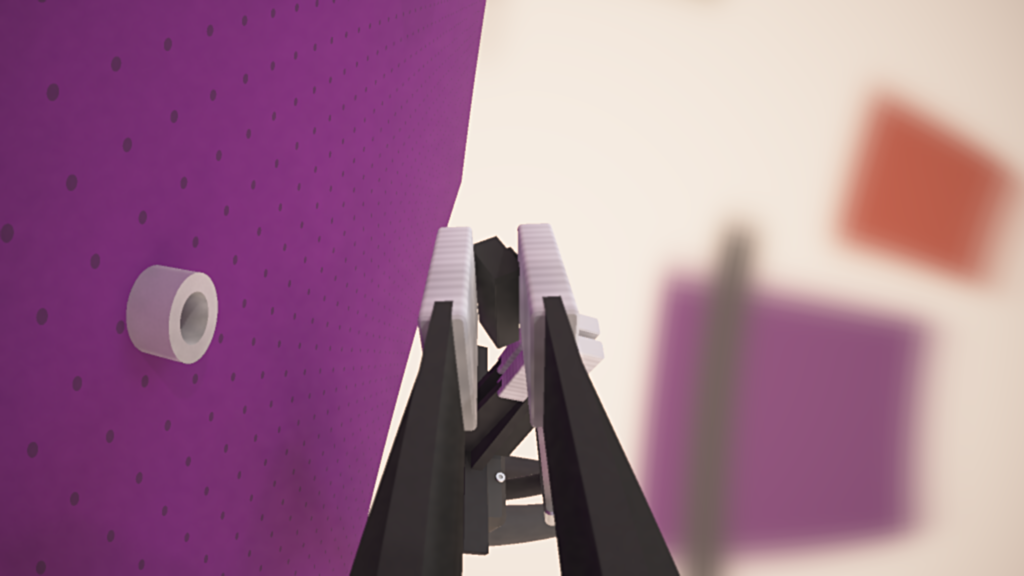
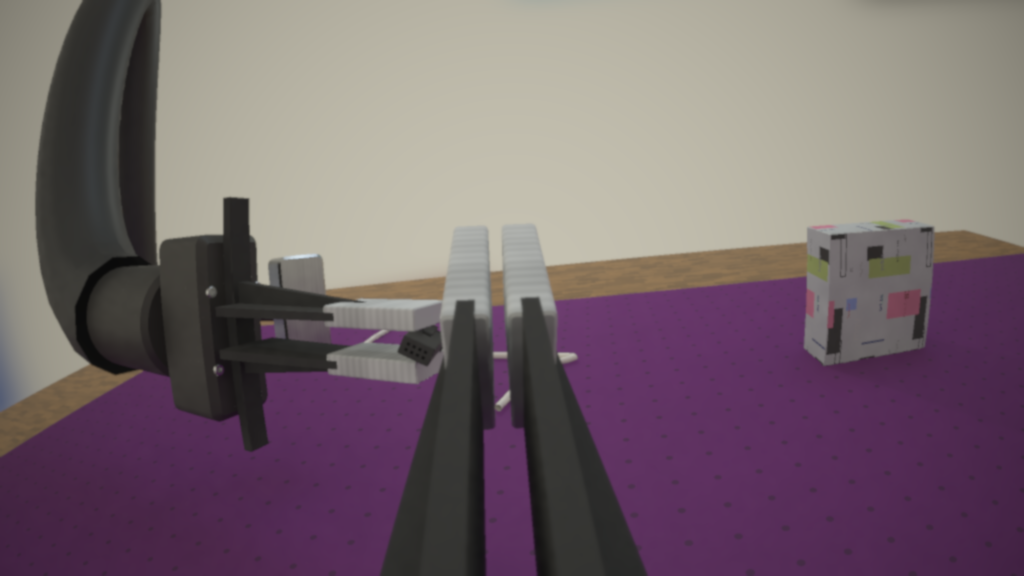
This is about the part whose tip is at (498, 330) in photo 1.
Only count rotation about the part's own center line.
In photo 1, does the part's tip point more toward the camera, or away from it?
away

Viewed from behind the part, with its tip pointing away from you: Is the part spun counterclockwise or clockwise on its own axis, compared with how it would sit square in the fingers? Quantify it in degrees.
26 degrees counterclockwise

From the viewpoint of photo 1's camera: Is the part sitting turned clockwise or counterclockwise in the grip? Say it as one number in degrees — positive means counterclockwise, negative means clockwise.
26

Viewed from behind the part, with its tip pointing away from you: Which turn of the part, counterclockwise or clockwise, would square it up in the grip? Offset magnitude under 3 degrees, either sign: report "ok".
clockwise
